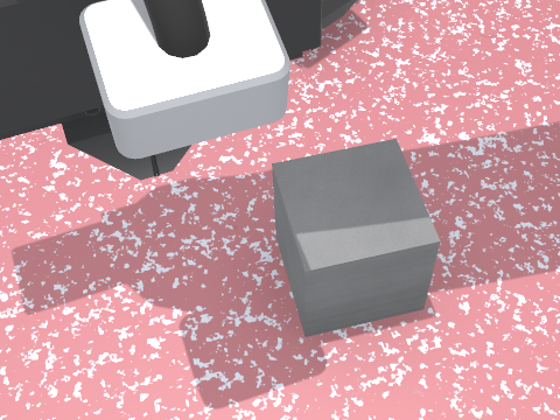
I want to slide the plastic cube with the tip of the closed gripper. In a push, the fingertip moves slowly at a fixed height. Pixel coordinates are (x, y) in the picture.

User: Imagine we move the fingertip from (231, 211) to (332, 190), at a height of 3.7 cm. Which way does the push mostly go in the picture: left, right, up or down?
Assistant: right

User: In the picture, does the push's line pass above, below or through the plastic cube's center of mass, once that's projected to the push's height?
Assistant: Above it

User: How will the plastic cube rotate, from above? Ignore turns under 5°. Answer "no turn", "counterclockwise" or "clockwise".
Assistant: clockwise
